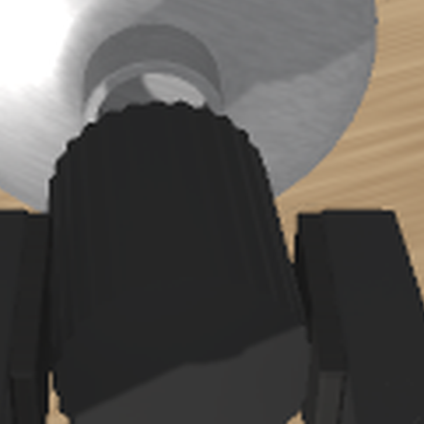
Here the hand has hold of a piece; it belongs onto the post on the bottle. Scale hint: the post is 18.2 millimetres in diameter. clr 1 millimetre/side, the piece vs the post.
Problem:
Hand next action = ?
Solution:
Swing the piece's back end 2.6° left, pivoting on its leading end. Then push it straight on.
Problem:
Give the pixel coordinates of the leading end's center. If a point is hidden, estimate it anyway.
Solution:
(158, 195)
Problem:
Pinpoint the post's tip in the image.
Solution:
(154, 125)
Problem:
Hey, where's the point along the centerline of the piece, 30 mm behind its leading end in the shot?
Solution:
(183, 367)
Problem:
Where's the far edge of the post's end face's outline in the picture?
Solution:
(158, 184)
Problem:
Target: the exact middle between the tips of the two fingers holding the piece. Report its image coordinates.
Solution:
(173, 262)
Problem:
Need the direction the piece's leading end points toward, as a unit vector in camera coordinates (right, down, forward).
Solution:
[-0.08, -0.60, 0.80]
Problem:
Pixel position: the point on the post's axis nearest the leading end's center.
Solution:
(158, 197)
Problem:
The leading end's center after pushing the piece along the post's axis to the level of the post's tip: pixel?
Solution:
(153, 123)
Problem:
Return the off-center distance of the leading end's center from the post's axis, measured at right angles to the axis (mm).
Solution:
0.3 mm
